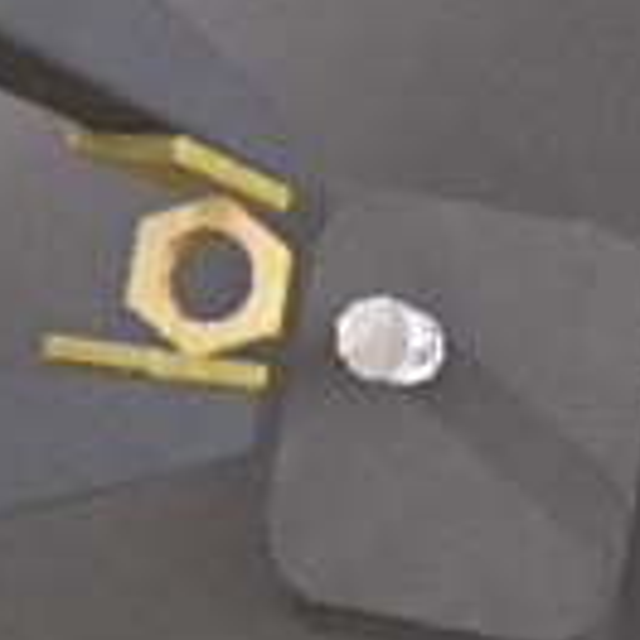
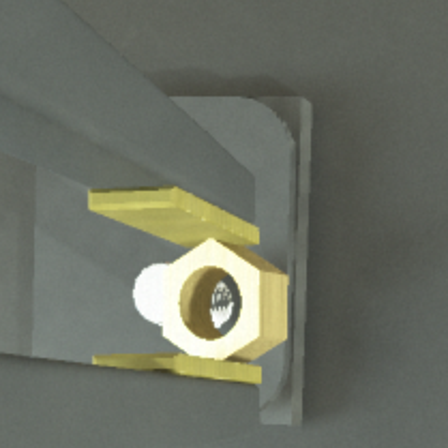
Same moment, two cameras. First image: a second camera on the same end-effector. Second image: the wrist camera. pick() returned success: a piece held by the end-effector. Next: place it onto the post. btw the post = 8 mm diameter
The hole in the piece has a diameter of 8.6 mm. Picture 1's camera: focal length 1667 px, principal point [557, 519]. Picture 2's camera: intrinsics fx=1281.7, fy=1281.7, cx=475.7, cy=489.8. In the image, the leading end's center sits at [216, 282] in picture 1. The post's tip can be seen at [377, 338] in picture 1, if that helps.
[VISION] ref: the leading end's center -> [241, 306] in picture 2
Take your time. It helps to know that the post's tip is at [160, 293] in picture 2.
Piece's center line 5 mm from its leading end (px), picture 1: [209, 277]
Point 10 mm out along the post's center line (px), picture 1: [354, 331]
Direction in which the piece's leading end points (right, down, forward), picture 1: [-0.08, -0.05, 1.00]
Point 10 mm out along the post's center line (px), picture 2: [123, 284]
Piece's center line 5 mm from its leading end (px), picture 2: [218, 304]
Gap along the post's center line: 7.7 mm
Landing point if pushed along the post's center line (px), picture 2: [264, 312]
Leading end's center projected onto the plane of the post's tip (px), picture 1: [240, 290]
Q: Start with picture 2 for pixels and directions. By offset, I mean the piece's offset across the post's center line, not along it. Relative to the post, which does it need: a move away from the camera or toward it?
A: away
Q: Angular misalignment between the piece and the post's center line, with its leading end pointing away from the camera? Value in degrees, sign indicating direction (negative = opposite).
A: -9
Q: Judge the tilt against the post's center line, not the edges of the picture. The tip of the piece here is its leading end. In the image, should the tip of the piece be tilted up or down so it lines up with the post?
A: down
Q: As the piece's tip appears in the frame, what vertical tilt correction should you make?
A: Tip tilted down
